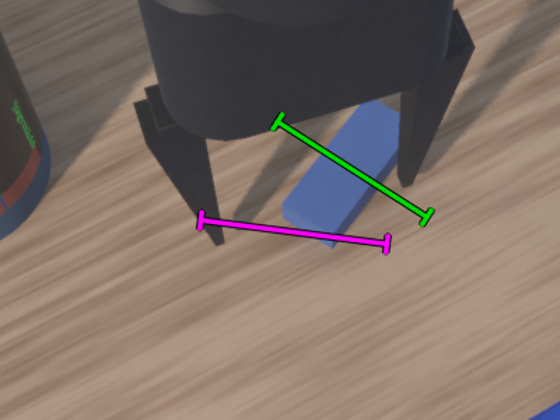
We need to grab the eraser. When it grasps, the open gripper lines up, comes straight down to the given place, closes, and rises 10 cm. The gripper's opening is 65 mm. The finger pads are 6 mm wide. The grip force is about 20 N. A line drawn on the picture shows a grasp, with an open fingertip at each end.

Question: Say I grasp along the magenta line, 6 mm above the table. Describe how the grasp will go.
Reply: A finger catches its edge, and pushes it aside.
